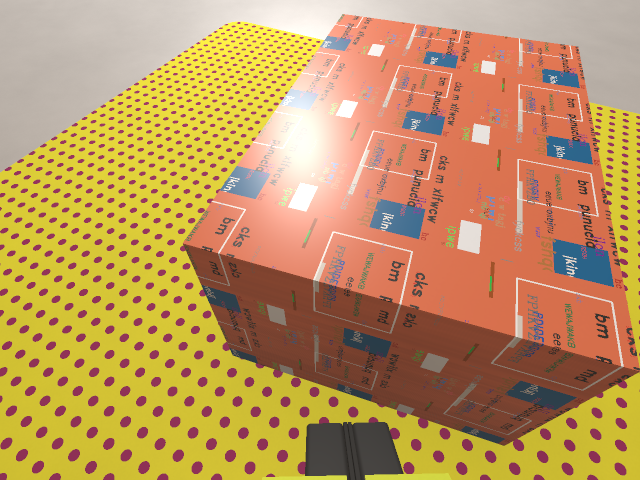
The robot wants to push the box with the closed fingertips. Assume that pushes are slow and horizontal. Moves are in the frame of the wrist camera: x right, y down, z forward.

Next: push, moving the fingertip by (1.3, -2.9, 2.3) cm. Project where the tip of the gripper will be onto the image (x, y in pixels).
(375, 332)

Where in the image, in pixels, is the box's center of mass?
(410, 196)

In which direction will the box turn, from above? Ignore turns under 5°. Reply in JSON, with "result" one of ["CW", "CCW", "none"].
{"result": "none"}

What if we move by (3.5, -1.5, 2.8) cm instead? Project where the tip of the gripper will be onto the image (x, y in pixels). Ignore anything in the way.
(428, 363)

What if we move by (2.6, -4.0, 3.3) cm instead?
(404, 299)
